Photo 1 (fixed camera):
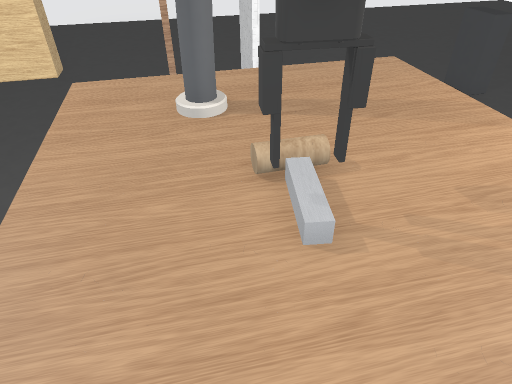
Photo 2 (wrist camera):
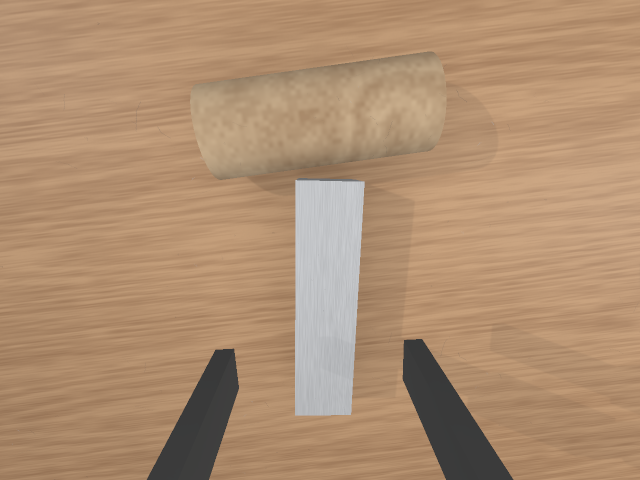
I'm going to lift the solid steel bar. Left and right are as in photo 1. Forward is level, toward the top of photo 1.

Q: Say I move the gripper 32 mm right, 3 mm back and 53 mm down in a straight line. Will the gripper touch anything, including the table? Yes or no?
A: Yes
